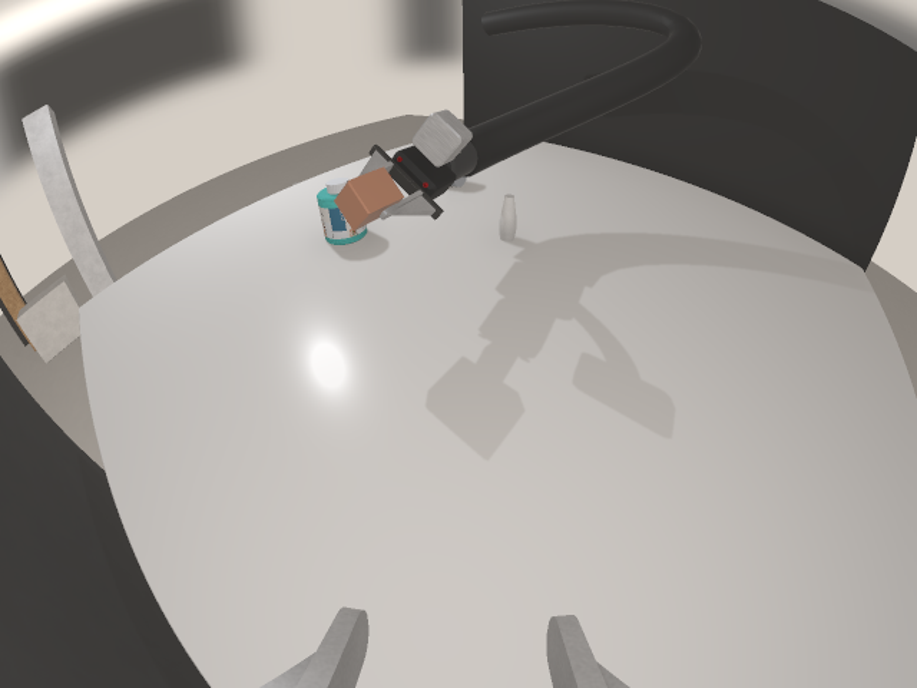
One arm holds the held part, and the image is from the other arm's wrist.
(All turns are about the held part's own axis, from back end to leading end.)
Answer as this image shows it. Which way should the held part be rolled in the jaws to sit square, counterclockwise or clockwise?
counterclockwise
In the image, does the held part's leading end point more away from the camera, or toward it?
toward
